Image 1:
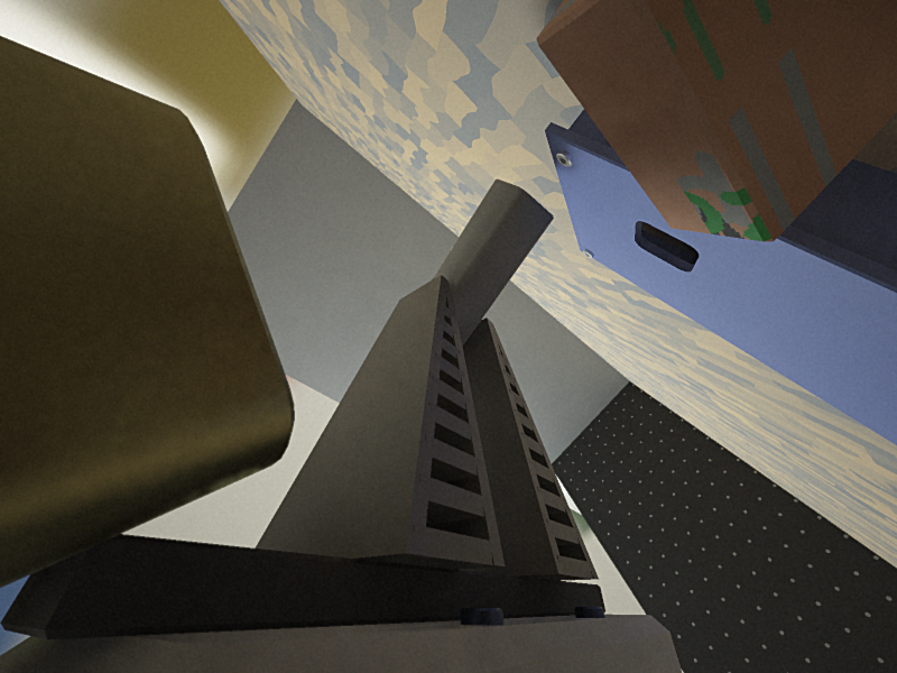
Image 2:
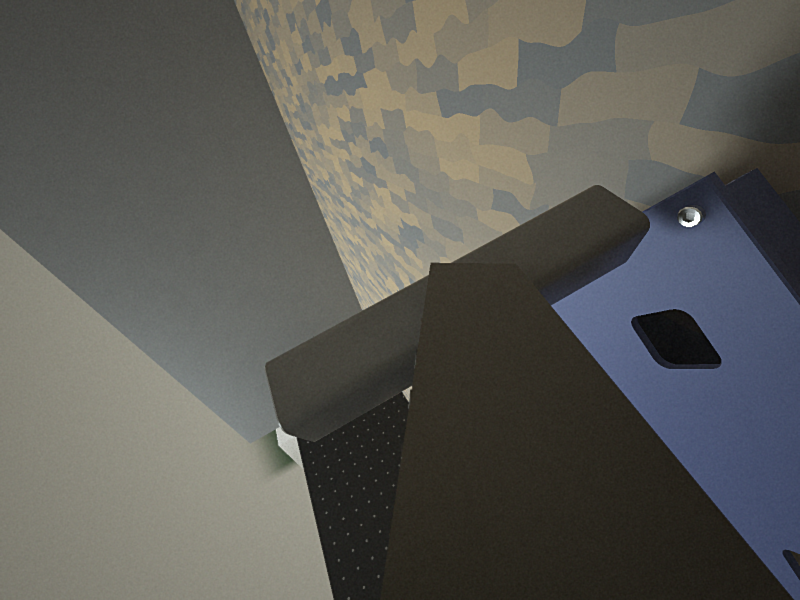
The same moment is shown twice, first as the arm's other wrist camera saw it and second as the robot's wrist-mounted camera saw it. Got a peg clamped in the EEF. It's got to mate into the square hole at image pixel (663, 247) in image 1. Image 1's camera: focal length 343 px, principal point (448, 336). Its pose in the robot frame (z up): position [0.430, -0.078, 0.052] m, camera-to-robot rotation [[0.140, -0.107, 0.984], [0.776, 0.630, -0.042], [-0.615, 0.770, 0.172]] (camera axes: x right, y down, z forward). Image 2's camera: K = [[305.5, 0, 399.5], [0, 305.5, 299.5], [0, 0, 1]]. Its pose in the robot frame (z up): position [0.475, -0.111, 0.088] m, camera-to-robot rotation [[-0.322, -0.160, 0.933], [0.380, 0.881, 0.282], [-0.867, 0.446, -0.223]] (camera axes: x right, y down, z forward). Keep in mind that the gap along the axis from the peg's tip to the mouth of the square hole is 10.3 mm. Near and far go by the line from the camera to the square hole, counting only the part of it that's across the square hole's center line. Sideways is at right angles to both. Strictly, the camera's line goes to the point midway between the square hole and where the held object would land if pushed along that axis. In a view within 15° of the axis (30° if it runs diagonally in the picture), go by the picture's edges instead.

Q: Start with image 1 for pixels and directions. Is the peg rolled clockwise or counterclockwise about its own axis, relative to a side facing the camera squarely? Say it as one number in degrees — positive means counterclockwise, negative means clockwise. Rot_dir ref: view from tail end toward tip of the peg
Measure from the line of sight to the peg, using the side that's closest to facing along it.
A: -35
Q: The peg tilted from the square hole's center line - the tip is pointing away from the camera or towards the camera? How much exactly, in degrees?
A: 7° towards
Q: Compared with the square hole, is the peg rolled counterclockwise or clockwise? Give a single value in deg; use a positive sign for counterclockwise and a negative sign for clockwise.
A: 25
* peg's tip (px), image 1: (525, 197)
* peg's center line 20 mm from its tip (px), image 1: (481, 262)
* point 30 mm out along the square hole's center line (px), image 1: (581, 340)
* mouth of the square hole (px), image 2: (671, 340)
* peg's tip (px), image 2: (609, 224)
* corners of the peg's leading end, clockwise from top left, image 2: (594, 179), (657, 219), (623, 267), (573, 228)
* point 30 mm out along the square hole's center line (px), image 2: (584, 402)
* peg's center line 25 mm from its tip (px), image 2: (513, 278)
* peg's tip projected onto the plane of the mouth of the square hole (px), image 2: (641, 207)
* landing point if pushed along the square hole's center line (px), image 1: (551, 164)
